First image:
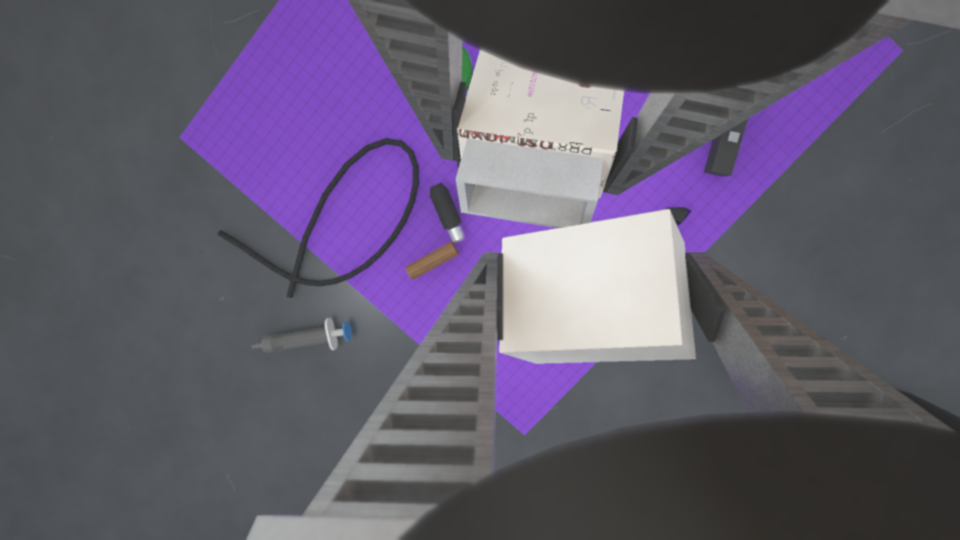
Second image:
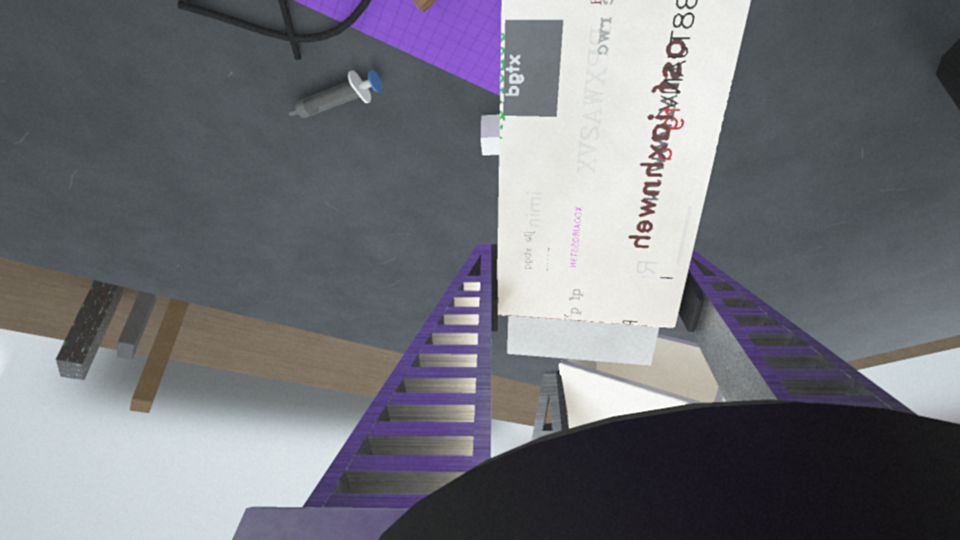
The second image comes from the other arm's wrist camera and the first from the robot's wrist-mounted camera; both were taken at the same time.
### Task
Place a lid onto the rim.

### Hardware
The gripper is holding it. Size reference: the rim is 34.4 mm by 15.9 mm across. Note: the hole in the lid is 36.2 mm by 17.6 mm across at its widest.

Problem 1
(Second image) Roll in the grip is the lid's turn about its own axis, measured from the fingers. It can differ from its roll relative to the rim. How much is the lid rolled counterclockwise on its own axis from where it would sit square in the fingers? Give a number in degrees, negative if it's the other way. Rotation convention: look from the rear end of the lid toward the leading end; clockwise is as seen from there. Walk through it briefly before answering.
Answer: Across its leading end, its midline runs from (575, 338) to (729, 380)
Square in the fingers, that would run from (568, 361) to (727, 353)
So it's rolled about 27° counterclockwise
=> 27
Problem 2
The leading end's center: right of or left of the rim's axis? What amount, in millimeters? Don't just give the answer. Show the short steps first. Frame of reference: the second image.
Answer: Leading end at (645, 358), rim at (576, 339)
Gap along the axis ≈ 5.2 mm
Pushed straight on, it lands at (648, 342)
Its miss has a component of 71.7 px right
Scale that way ≈ 4.06 px/mm
Offset = 71.7 / 4.06 = 17.7 mm
=> right, 17.7 mm
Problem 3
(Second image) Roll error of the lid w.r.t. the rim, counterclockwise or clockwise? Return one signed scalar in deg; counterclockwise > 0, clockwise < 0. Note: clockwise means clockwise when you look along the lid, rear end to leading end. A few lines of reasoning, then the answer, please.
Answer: Across its leading end, its midline runs from (575, 338) to (729, 380)
Matched to the rim, that would run from (568, 361) to (727, 354)
So it's rolled about 27° counterclockwise
=> 27
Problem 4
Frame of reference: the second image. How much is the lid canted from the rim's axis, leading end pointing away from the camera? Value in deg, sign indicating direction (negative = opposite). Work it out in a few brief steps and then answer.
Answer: Leading end at (645, 358)
20 mm back along its center line: (645, 409)
If it were straight, that would be at (633, 414)
The difference has a component of 6.4 px away from the camera
At about 2.48 px/mm, that's 6.4 / 2.48 = 2.6 mm
Its rear end leans asin(2.6 / 20) = 7° that way, so its leading end points toward the camera
=> -7
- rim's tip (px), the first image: (524, 207)
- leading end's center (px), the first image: (592, 239)
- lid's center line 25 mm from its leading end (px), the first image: (596, 339)
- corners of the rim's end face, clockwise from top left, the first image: (455, 179), (597, 201), (586, 232), (461, 212)
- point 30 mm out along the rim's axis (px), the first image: (501, 317)
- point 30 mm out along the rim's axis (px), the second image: (566, 424)
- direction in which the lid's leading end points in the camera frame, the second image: [-0.18, -0.83, -0.53]
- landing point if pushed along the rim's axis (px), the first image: (595, 221)
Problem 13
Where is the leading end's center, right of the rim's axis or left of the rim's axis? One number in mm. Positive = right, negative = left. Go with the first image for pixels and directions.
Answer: 18.3
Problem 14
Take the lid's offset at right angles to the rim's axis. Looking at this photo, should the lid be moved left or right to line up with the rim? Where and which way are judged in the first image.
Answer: It should be moved left.
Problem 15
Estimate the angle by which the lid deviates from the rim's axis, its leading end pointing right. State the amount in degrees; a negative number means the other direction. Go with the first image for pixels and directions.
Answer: -10
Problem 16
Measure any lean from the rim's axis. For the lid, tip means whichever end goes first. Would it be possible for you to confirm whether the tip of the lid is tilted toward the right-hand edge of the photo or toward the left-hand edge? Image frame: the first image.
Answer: It is tilted toward the left-hand edge.
